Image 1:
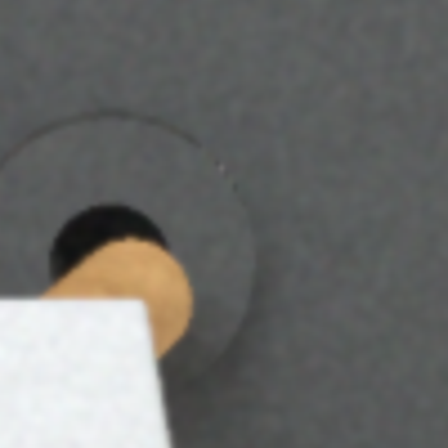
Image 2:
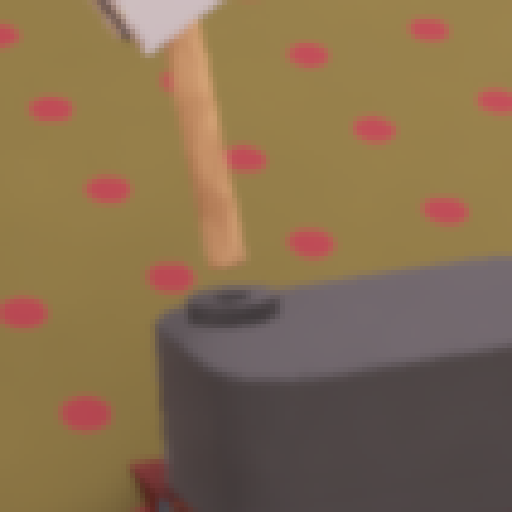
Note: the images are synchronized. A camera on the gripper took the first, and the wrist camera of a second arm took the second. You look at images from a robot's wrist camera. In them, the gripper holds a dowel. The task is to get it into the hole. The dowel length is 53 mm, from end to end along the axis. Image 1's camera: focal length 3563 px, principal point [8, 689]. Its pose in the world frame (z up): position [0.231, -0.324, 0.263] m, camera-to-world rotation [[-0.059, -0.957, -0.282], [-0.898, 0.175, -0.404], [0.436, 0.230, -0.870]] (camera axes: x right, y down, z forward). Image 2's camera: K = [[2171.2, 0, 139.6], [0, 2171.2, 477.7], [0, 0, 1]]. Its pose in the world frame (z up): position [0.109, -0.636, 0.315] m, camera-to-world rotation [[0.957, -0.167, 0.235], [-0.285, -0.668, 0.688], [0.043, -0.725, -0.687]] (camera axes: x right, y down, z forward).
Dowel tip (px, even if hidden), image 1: [136, 296]
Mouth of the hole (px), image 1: [109, 264]
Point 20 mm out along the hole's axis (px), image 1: [122, 344]
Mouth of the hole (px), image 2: [232, 296]
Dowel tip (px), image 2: [227, 267]
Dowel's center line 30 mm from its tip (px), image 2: [187, 65]
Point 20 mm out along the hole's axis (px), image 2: [222, 162]
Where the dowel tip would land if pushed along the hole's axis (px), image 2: [229, 298]
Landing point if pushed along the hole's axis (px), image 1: [132, 279]
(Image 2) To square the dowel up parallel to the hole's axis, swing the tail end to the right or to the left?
Right
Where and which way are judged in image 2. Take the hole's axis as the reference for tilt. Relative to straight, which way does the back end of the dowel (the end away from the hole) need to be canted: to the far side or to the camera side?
Camera side
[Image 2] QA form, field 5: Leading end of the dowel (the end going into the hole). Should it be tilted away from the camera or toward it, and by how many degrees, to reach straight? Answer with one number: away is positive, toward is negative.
15.4°
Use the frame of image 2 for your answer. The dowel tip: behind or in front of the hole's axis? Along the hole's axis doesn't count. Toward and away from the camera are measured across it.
In front
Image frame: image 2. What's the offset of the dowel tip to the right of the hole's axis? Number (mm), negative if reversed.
0
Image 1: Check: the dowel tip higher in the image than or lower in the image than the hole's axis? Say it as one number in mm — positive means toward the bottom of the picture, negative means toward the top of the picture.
1
